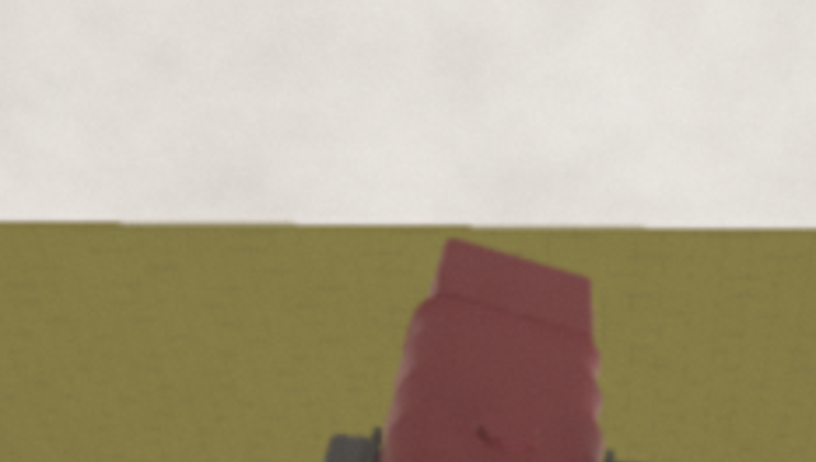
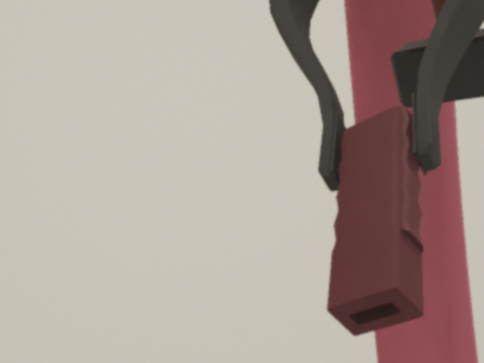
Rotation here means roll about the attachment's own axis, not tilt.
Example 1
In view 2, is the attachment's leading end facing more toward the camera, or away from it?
toward

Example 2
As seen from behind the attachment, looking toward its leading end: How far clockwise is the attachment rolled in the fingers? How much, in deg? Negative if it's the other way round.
12.4
